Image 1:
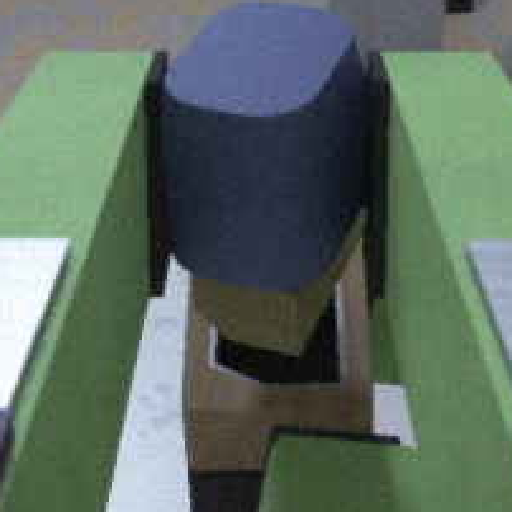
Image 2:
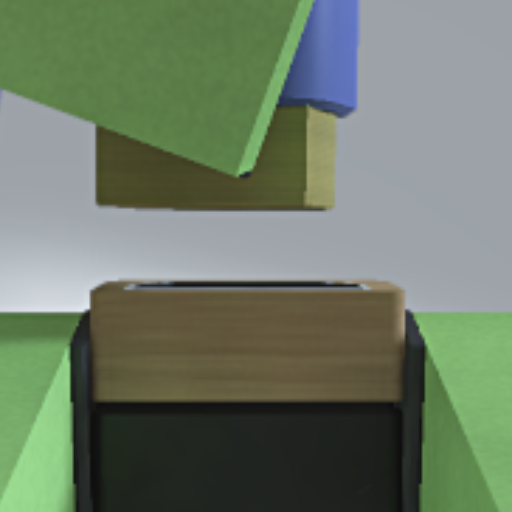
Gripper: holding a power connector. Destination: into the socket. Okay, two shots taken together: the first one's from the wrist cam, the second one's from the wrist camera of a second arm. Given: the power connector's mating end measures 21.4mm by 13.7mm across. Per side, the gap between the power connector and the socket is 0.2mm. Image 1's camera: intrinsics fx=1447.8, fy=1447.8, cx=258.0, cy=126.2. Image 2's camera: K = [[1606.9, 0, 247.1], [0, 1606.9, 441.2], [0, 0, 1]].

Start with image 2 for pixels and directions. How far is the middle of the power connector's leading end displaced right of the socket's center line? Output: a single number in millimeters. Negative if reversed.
-2
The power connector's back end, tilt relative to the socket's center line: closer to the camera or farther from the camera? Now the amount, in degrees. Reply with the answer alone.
farther, 1.8 degrees
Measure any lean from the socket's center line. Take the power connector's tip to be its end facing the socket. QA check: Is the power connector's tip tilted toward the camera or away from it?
The tip is tilted 1.8° toward the camera.
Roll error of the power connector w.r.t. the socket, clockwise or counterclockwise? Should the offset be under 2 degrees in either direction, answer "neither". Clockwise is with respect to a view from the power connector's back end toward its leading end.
clockwise
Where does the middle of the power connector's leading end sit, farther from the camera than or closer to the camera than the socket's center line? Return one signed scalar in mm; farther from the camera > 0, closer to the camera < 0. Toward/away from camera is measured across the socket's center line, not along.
0
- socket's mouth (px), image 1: (276, 316)
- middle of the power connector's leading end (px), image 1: (276, 281)
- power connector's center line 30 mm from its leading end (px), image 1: (261, 59)
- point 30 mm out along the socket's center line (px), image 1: (271, 109)
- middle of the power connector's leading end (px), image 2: (225, 208)
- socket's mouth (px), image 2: (247, 285)
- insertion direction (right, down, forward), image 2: [0.00, 0.99, 0.15]
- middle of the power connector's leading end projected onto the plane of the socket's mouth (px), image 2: (225, 285)
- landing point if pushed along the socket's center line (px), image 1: (277, 329)
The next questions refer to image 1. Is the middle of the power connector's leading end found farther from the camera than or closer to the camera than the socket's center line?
closer
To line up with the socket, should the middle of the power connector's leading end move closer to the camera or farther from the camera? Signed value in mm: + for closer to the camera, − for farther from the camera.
-2
